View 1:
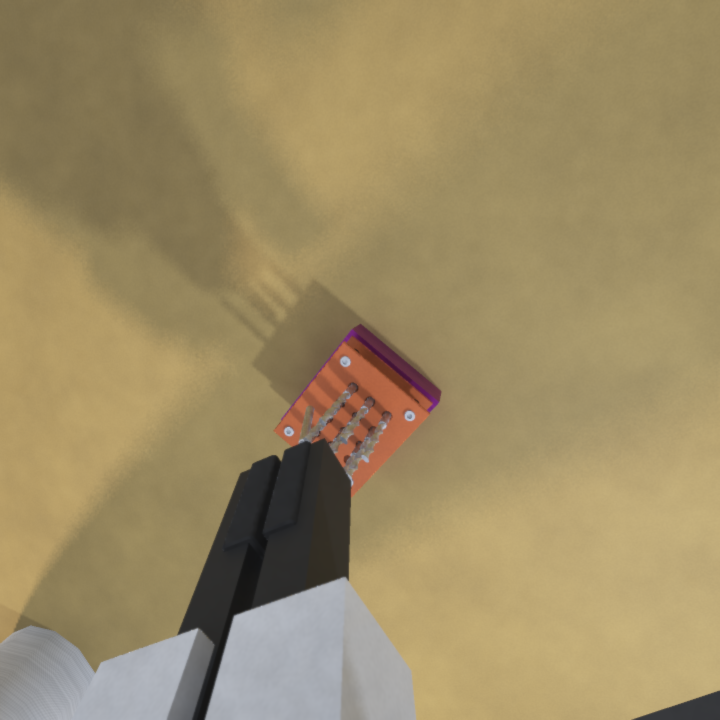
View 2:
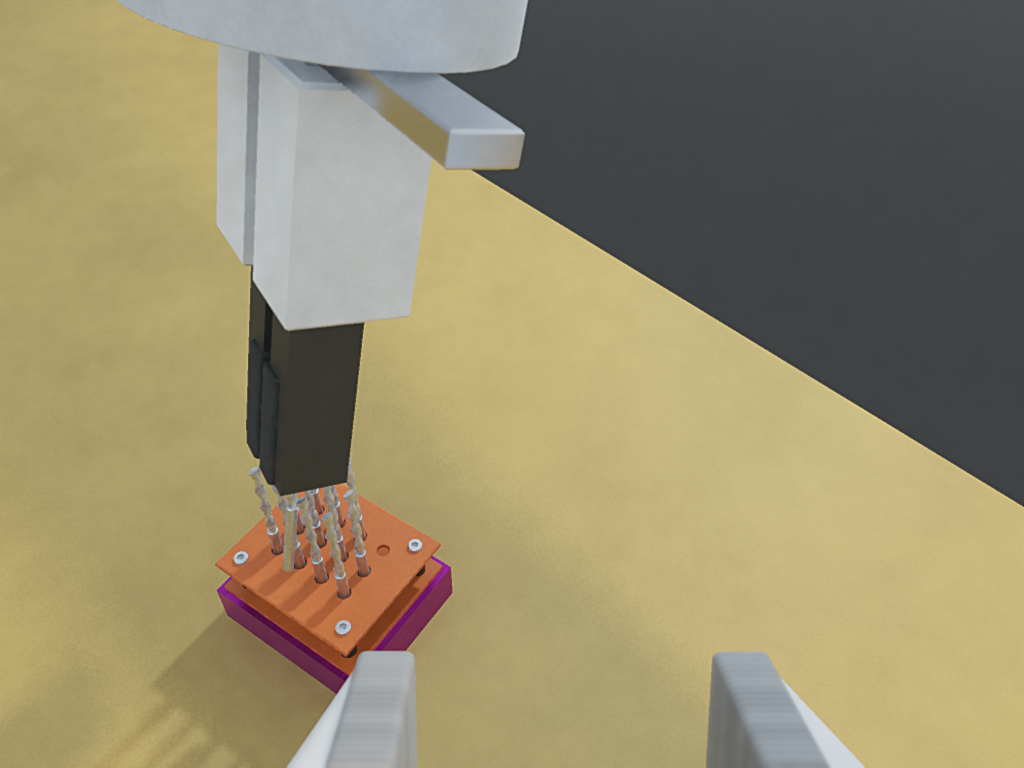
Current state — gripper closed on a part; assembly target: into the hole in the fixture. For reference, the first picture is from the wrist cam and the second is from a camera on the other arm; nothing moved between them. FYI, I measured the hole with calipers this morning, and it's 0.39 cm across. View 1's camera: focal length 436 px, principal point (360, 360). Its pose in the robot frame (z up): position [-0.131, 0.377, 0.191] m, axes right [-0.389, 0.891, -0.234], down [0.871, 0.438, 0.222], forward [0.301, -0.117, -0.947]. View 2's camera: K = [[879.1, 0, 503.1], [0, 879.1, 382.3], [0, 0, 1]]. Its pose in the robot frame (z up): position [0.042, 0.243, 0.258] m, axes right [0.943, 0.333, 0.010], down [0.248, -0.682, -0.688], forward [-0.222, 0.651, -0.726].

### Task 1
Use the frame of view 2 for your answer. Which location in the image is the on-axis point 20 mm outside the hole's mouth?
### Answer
(376, 511)

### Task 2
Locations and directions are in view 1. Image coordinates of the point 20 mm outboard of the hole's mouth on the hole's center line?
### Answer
(333, 483)

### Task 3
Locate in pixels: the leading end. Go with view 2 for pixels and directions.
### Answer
(288, 568)

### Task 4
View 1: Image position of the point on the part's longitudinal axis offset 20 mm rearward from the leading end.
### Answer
(304, 438)

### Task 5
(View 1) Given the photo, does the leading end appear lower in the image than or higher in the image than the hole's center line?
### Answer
Higher

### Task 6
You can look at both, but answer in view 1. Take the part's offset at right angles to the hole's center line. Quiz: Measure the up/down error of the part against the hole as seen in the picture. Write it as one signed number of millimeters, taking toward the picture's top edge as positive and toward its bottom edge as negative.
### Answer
+25.3 mm

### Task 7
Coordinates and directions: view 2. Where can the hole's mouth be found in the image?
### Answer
(382, 550)

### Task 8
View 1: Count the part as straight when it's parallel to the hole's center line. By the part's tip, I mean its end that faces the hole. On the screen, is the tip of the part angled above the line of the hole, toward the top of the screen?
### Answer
Yes

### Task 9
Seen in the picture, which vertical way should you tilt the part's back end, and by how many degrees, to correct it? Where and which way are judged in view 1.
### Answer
Up, 10.7°

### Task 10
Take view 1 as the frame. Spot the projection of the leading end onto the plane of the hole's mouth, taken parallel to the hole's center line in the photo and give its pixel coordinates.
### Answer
(319, 399)

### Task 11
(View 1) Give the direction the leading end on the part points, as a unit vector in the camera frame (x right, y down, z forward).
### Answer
[0.00, -0.41, 0.91]

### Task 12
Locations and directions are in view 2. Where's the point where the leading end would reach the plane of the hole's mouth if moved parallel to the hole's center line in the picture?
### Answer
(294, 588)

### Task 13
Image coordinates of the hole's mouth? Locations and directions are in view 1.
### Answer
(347, 459)

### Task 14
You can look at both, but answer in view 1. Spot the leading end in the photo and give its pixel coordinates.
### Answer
(310, 408)

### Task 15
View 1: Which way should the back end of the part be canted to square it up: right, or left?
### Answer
It should be canted left.

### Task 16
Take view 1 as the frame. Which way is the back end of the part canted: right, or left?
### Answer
It's canted right.

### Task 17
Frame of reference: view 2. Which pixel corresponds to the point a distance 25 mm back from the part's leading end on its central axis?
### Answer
(292, 500)

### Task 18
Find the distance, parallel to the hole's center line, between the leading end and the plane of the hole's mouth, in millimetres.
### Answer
11.3 mm
